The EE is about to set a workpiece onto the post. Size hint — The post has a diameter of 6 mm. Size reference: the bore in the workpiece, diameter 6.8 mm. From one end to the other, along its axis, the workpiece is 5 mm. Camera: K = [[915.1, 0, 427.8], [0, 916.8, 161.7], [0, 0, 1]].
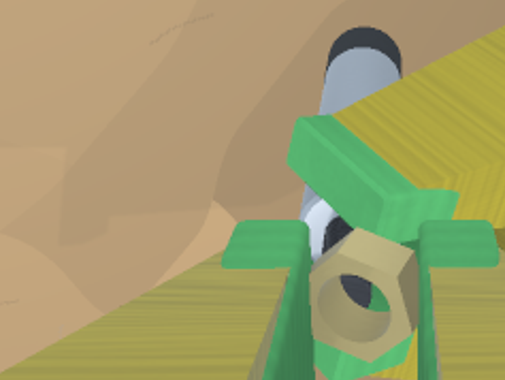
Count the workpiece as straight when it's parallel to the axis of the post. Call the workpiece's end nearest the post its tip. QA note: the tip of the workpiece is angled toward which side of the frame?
Right
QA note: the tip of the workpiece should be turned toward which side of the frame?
Left
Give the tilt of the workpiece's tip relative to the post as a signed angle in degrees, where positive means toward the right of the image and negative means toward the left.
+19°
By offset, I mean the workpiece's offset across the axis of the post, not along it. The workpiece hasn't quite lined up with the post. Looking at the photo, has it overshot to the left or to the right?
It has overshot to the right.
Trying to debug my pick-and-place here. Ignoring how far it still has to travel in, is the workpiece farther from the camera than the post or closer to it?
Closer
